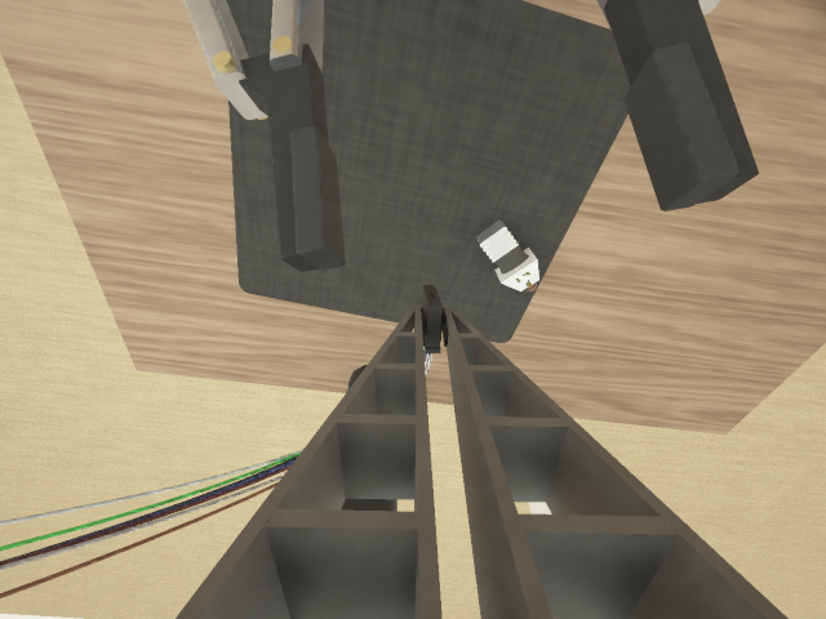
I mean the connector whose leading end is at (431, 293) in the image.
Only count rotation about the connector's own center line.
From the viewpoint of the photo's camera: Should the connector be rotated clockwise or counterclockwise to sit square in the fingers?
clockwise
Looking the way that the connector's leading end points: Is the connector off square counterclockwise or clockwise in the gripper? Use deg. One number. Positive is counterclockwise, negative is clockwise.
-4
